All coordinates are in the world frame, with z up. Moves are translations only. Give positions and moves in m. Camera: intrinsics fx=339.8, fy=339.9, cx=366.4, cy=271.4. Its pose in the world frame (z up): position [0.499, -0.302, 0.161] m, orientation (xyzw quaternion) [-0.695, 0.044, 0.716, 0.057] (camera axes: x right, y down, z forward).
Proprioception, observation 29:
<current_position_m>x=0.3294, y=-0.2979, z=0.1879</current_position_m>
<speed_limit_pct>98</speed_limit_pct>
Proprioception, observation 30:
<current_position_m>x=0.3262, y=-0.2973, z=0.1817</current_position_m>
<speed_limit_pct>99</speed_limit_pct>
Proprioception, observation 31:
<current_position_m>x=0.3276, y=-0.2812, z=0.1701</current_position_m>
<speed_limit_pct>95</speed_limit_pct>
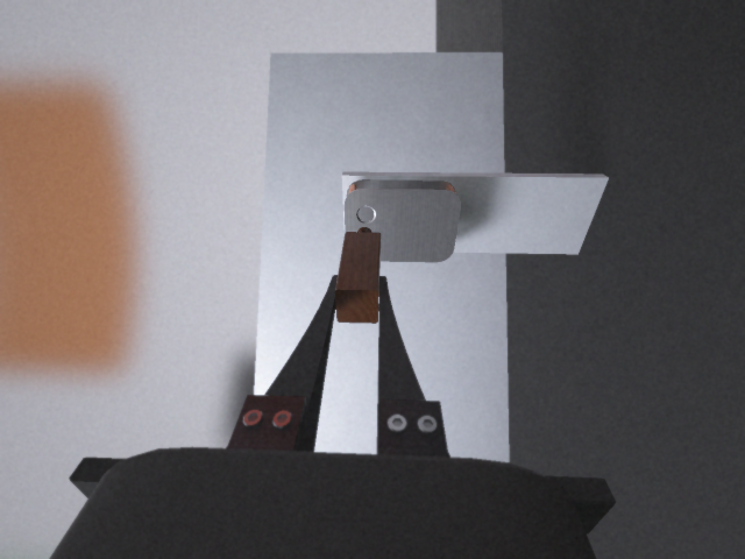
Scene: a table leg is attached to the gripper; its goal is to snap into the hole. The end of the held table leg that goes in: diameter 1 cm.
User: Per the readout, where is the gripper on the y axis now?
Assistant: -0.2812
